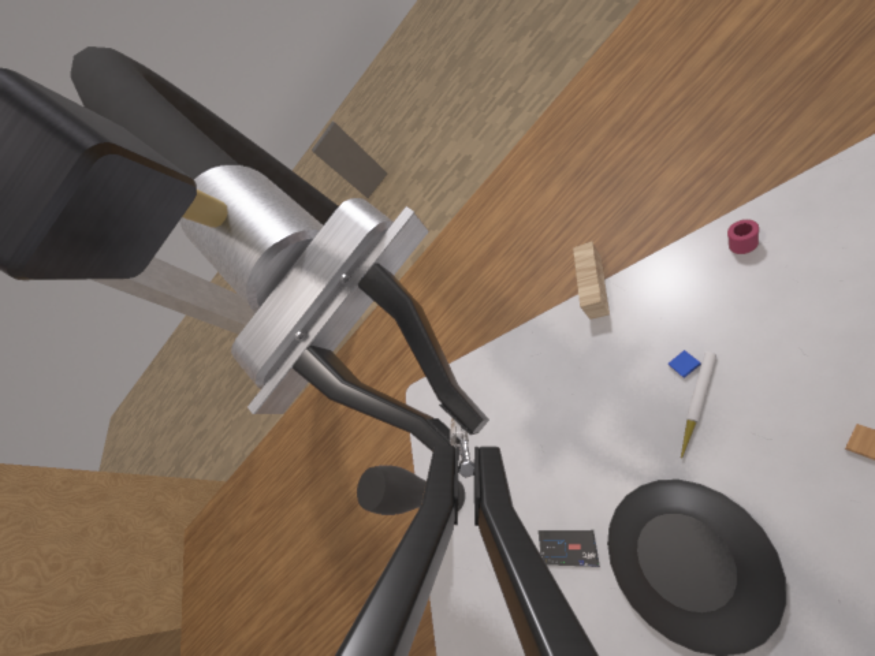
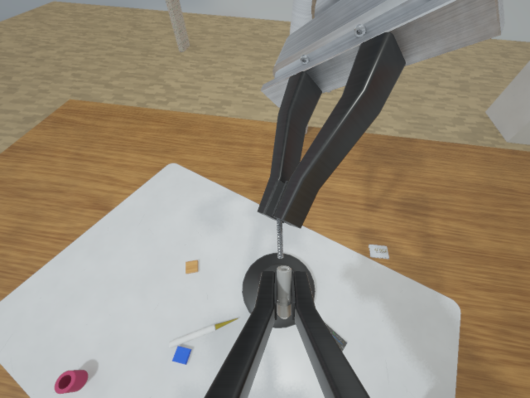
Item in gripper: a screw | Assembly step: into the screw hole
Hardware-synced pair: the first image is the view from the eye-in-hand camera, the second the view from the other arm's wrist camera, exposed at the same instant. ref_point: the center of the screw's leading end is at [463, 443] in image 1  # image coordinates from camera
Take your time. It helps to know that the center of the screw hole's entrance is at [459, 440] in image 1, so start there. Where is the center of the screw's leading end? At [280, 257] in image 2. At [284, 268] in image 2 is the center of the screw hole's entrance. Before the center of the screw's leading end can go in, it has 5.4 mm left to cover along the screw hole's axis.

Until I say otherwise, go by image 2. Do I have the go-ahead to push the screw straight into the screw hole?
Not yet. Move the screw 0.2 cm right and 0.1 cm toward the camera. Then guide it straight in.
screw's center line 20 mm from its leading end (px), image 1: [466, 464]
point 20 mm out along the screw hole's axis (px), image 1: [460, 461]
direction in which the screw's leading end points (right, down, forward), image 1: [0.00, -0.04, 1.00]
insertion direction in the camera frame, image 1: [0.00, -0.07, 1.00]
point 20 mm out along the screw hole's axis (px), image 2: [284, 228]
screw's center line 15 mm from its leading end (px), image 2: [279, 227]
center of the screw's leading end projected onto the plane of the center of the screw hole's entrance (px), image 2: [280, 267]
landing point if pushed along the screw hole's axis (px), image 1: [463, 438]
